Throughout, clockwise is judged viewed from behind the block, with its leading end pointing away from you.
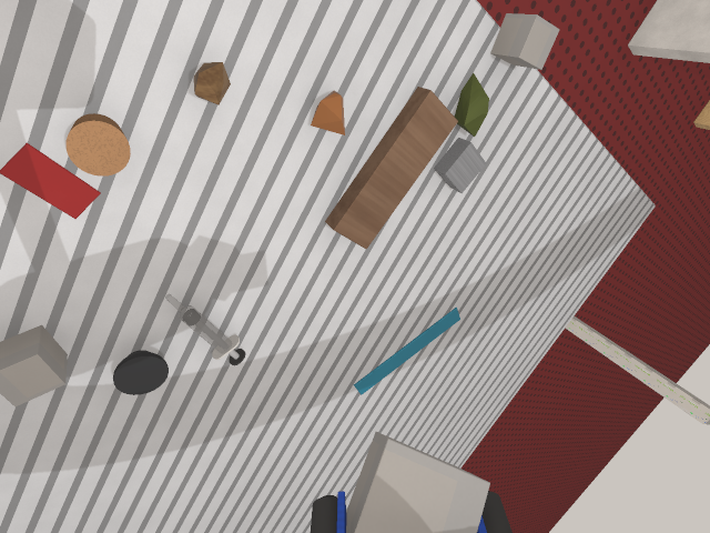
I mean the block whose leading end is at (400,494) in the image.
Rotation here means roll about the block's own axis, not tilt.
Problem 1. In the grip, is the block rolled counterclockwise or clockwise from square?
clockwise
